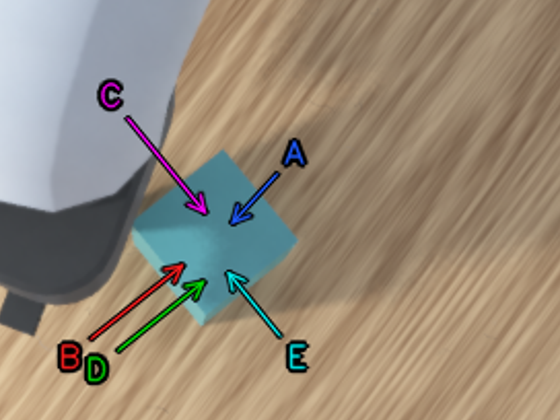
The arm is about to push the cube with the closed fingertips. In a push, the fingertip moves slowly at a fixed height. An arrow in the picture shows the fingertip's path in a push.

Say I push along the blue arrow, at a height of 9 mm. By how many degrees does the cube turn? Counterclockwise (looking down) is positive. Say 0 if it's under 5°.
0
